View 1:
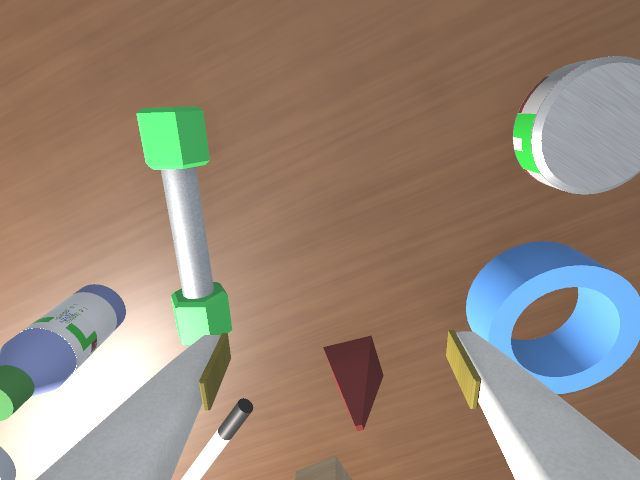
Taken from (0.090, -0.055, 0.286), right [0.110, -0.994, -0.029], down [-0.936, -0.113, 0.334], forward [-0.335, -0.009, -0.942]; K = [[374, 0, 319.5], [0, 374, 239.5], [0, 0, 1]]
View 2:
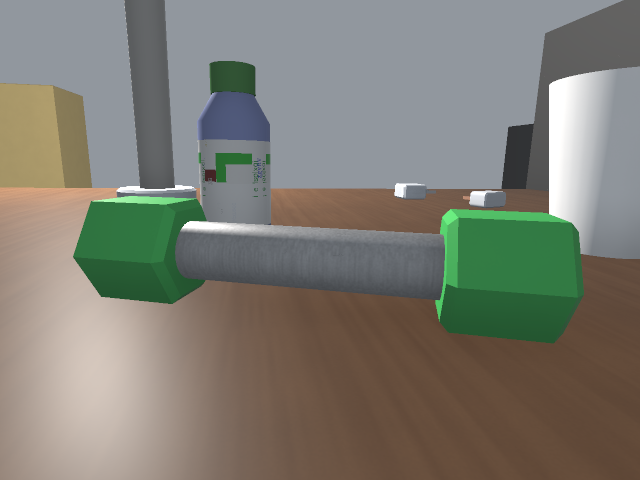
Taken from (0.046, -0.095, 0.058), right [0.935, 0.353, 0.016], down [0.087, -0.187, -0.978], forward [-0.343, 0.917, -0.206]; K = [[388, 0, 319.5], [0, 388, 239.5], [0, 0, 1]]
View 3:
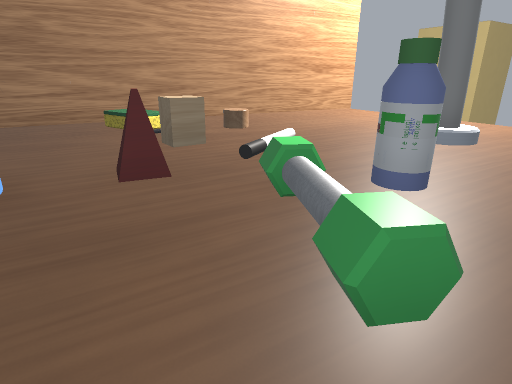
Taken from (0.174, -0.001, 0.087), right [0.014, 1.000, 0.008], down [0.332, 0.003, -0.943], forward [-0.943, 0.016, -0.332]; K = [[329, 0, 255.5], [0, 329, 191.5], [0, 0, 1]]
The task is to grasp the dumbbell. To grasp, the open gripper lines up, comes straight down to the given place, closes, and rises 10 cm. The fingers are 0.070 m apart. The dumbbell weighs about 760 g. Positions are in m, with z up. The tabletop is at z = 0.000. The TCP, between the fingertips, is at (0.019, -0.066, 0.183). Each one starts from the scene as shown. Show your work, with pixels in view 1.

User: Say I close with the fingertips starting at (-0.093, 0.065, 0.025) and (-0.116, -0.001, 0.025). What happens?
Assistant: Open fingertips: (158, 325) and (238, 358)
Their height above the table: 0.025 m
Way in: clear.
The fingers overlap it by 0.014 m from their tips.
They meet a corner or a slope.
That's too steep for friction to hold.
Answer: It slips out as the fingers close.

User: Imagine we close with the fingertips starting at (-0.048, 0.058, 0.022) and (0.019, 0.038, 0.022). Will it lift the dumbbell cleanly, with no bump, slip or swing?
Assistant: Open fingertips: (166, 276) and (192, 196)
Their height above the table: 0.022 m
Way in: a finger hits the dumbbell at (181, 195).
Answer: No

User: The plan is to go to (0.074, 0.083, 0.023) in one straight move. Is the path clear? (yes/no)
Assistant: Path of the gripper's tip: (337, 344) to (124, 108)
Height above the table: 0.183 m to 0.023 m
After 0.212 m, a finger hits the dumbbell at (184, 120).
Answer: no
